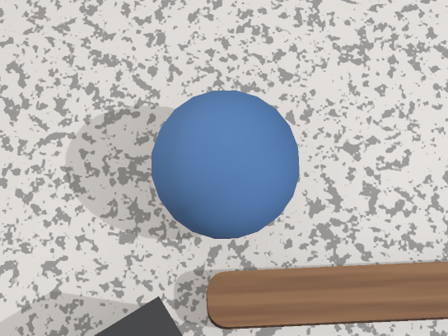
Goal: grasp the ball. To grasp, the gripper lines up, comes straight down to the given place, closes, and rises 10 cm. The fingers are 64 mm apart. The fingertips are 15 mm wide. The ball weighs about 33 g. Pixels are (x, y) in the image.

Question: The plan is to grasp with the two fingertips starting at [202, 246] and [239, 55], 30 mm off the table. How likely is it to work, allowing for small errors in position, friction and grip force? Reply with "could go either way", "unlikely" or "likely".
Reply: could go either way
